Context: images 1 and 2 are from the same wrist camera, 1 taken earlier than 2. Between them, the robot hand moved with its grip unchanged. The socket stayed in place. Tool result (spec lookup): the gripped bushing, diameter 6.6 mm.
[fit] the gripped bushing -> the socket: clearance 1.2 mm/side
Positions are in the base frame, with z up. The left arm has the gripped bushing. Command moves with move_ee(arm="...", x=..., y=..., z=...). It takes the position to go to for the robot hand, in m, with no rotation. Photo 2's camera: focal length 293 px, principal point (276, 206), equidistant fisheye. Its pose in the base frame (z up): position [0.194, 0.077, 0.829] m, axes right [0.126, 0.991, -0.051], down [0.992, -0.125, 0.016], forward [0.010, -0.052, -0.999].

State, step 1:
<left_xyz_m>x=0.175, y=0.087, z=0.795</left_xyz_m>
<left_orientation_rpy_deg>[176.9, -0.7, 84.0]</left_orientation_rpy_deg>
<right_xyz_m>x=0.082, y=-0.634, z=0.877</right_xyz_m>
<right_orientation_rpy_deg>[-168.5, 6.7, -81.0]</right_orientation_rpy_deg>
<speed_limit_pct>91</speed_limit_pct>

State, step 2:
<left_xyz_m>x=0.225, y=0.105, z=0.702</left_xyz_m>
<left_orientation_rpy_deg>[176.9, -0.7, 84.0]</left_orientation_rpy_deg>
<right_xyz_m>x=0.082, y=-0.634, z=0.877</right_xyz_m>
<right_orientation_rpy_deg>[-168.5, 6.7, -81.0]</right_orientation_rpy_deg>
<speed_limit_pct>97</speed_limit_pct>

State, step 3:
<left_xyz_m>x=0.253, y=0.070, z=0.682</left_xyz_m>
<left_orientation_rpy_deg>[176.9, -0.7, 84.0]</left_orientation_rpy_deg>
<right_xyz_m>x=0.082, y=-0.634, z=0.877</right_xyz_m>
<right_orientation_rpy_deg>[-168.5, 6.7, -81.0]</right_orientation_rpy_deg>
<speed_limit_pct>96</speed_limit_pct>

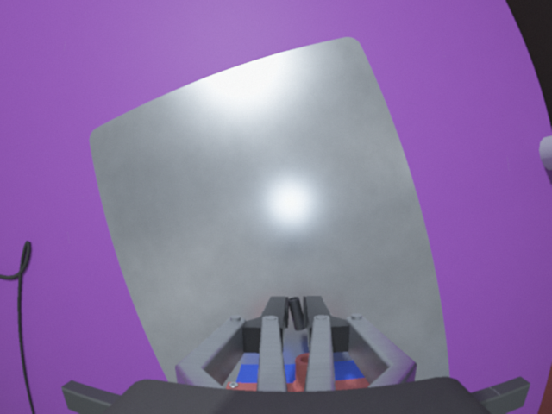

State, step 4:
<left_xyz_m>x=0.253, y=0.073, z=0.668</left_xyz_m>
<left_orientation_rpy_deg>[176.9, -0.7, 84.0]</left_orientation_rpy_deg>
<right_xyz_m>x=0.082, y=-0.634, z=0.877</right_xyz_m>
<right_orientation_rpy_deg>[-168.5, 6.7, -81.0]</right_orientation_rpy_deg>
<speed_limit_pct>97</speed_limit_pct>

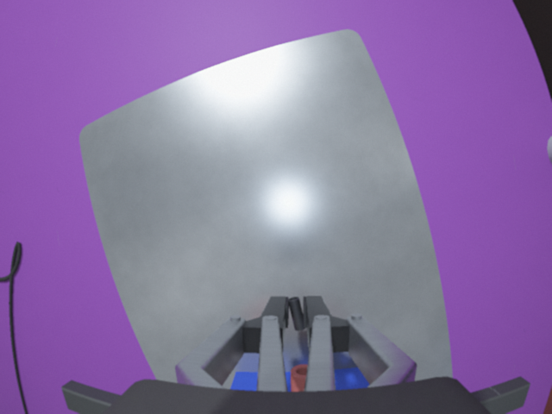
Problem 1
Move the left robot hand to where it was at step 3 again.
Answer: move_ee(arm="left", x=0.253, y=0.070, z=0.682)
